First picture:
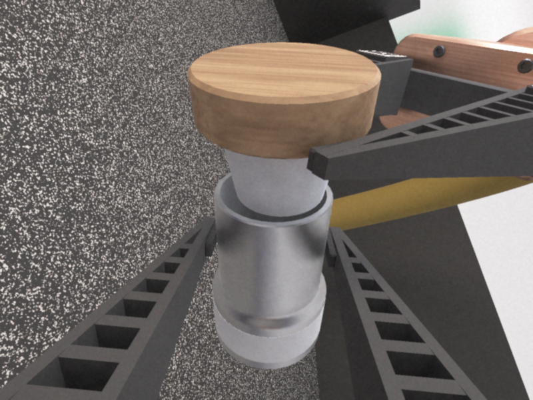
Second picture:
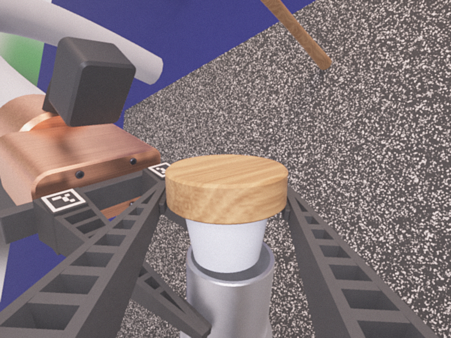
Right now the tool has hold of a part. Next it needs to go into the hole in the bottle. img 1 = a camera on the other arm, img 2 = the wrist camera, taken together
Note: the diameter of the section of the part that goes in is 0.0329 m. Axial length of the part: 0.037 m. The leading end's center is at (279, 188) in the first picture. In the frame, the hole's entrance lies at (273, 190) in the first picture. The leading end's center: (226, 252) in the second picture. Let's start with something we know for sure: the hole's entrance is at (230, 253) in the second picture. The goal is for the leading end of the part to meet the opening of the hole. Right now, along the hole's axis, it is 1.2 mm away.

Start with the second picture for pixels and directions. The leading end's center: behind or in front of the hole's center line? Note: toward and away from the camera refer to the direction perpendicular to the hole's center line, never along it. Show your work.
The second picture: leading end at (226, 252), hole at (230, 253)
The first picture: leading end at (279, 188), hole at (273, 190)
Let g be the gap along the axis, d the offset away from the second picture's camera, and s the offset to the right in the second picture
s ≈ -1.6 mm
In the second picture it looks 0.3 mm out along the axis: 0.81 g + 0.58 d = 0.3
In the first picture it looks 0.7 mm out along the axis: 0.85 g - 0.31 d + 0.42 s = 0.7
Solving: g = 1.2 mm, d = -1.2 mm
=> in front
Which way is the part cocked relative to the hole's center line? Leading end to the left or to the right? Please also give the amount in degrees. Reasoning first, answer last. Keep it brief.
Leading end at (226, 252)
30 mm back along its center line: (226, 183)
If it were straight, that would be at (230, 185)
The difference has a component of 3.9 px to the left
At about 2.61 px/mm, that's 3.9 / 2.61 = 1.5 mm
Its rear end leans asin(1.5 / 30) = 3° that way, so its leading end points to the right
=> 3 degrees right
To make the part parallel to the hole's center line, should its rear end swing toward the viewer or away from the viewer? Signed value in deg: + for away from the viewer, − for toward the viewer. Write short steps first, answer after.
If it were straight, the part would be seen about 55° from end-on
It's seen about 59° from end-on
Its rear end leans 59 - 55 = 4° away from the viewer, so its leading end points toward the viewer
=> -4
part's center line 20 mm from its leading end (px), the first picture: (281, 128)
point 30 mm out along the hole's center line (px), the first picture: (277, 93)
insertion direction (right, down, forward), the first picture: [-0.03, 0.84, 0.54]
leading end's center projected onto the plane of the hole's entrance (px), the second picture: (226, 255)
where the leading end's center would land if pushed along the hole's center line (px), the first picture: (279, 191)
